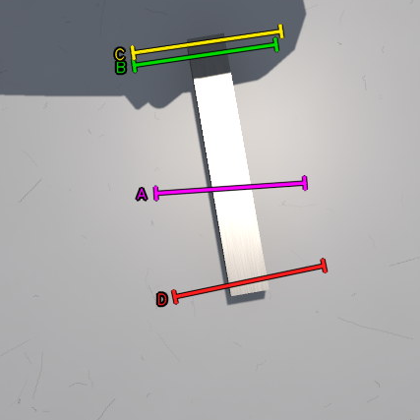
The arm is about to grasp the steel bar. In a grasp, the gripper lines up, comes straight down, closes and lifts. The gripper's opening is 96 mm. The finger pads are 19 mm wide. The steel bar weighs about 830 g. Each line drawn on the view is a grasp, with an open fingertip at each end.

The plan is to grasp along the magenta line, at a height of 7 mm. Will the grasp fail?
No
